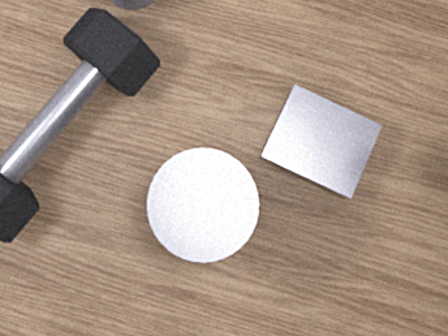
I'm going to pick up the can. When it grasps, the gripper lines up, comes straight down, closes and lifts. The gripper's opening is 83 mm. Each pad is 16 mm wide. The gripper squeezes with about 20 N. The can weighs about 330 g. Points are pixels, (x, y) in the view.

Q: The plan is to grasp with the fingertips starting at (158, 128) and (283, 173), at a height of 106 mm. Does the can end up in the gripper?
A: No
